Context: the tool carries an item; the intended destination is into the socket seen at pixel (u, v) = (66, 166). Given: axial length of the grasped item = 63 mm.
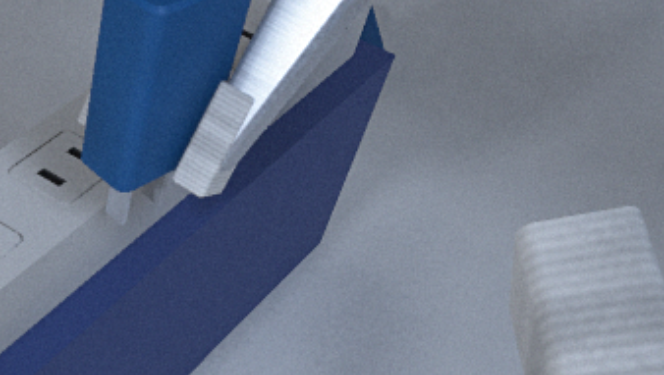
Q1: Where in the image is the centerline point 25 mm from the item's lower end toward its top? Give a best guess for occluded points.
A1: (150, 128)
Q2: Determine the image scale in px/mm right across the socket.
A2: 3.7
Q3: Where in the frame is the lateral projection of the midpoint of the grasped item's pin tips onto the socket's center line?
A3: (66, 163)
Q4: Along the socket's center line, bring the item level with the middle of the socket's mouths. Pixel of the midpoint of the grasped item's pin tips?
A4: (133, 211)
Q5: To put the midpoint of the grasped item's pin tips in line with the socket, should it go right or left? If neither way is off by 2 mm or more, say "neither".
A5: left
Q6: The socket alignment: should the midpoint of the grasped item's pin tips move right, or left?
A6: left
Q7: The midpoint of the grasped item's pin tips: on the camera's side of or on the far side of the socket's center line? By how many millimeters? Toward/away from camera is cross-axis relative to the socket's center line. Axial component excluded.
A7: 15.0 mm to the camera's side
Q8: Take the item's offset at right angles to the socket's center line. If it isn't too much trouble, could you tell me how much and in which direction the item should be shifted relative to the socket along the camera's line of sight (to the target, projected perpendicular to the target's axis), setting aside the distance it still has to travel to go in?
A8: 15.0 mm away from the camera
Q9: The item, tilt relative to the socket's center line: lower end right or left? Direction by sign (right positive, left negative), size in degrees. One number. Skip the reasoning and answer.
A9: -1
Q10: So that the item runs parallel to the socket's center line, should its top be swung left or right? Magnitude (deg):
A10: 1 degree left
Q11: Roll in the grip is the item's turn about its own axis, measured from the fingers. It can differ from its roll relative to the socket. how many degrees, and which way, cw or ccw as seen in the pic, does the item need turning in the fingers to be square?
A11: 11° ccw
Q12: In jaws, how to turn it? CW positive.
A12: -11°
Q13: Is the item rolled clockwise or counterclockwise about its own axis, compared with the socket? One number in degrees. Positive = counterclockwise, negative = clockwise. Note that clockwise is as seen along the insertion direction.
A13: -11
